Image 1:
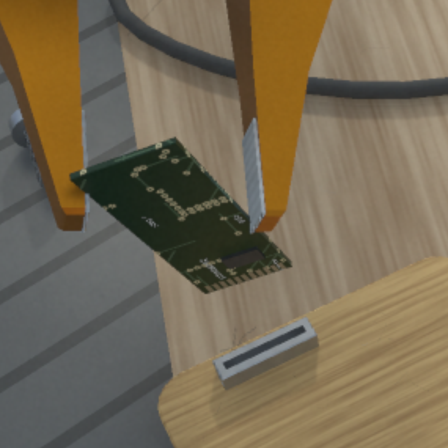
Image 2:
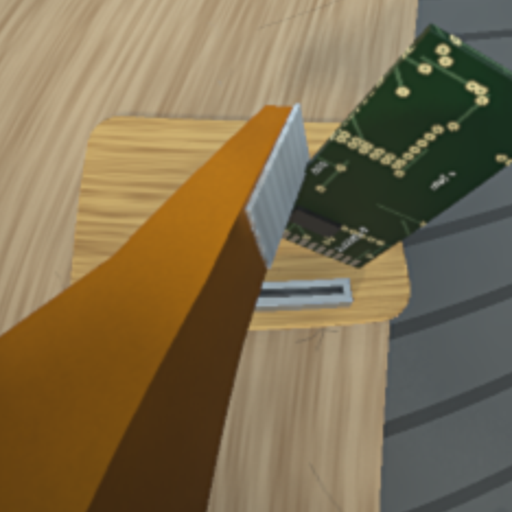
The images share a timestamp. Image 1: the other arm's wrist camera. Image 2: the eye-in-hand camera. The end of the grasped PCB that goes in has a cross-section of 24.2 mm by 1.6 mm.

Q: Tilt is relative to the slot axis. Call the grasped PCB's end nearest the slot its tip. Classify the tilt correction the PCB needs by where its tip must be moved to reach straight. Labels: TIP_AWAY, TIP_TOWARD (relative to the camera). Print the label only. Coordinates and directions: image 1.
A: TIP_TOWARD

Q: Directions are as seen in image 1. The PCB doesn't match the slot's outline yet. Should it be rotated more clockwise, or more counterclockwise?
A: It should be rotated more counterclockwise.

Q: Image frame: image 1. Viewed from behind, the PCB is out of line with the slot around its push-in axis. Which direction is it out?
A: Clockwise

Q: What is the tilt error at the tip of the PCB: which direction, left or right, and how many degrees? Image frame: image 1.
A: Right, 17.7°

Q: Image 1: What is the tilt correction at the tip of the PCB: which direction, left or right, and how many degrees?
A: Left, 17.7°

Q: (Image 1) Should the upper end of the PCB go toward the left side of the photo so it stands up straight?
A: No
